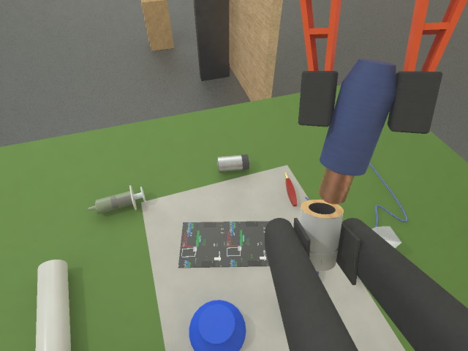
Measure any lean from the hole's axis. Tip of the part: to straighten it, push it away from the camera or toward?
Toward
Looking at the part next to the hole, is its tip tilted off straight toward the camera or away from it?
Its tip is tilted off away from the camera.
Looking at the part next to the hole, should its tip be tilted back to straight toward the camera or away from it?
Its tip should be tilted back toward the camera.
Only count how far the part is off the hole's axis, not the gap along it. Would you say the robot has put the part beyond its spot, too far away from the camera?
No
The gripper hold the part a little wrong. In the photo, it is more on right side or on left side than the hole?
Right side
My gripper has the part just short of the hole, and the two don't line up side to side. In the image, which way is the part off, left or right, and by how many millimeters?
Right, 2.7 mm
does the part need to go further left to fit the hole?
yes
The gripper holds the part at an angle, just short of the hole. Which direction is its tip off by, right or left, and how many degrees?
Left, 9.4 degrees
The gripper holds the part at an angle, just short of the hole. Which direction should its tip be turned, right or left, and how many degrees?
Right, 9.4 degrees
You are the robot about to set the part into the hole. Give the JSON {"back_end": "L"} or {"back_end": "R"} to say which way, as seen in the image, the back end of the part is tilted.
{"back_end": "R"}
